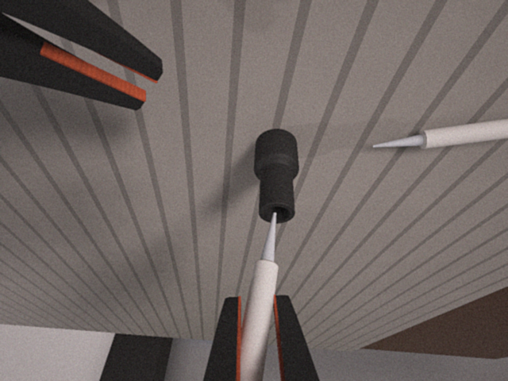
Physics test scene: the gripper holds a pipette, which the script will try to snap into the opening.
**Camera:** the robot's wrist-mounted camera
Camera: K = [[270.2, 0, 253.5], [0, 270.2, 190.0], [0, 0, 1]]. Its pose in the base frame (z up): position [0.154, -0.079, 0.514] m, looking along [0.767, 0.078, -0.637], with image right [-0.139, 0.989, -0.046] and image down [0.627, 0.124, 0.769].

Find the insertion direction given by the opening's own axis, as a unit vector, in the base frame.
[0.00, 0.00, -1.00]

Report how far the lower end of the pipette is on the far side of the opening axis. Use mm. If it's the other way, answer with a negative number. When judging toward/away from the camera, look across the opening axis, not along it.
-3

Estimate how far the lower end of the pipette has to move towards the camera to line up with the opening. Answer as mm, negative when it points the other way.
-3

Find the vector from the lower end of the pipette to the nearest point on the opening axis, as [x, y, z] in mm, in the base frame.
[2.8, 1.6, 0.0]

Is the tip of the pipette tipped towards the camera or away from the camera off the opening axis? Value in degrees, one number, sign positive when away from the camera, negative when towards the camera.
-2

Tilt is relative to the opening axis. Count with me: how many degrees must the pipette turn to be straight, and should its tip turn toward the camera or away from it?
2 degrees, away from the camera.

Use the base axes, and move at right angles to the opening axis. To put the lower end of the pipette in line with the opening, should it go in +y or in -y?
+y

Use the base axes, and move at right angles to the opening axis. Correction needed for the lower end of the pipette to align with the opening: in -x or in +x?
+x

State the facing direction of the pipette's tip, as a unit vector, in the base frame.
[-0.06, 0.13, -0.99]
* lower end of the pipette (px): (274, 213)
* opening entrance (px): (276, 214)
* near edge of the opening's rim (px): (276, 206)
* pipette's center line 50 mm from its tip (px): (256, 323)
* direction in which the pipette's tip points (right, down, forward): [0.18, -0.78, 0.60]
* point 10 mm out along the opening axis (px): (276, 231)
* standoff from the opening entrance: 2 mm
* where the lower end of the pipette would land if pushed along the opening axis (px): (274, 210)
